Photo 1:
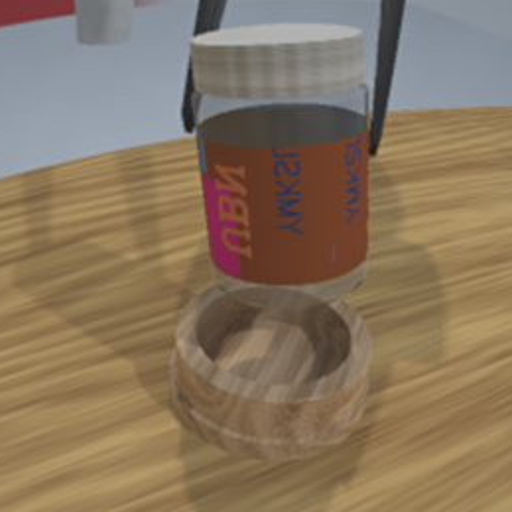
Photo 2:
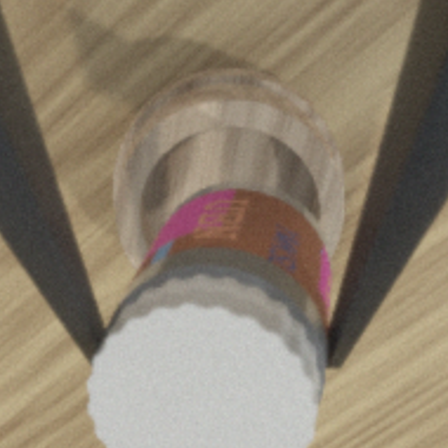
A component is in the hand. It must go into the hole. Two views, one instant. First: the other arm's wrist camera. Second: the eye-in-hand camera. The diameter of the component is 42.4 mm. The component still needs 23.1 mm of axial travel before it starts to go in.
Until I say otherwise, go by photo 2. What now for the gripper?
Tilt the component's rear end 8° to the right and 4° further from the camera, pivoting on its leading end. Shift the component 2.5 mm to the left and 2.8 mm nearer to the camera. Then guide it straight in.

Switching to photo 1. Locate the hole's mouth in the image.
[274, 331]

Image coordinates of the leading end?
[290, 273]

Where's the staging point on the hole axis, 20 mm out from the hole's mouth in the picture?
[280, 276]

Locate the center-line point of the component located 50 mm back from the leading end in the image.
[280, 95]

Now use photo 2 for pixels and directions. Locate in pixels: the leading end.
[243, 265]

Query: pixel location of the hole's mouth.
[229, 217]

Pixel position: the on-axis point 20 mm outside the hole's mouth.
[231, 250]

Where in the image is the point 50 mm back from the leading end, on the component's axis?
[213, 366]

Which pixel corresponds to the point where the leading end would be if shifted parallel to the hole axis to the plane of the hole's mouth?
[239, 226]

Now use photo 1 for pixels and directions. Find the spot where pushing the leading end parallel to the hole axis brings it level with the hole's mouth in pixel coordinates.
[282, 338]

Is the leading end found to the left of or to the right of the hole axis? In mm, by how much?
Right, 2.5 mm
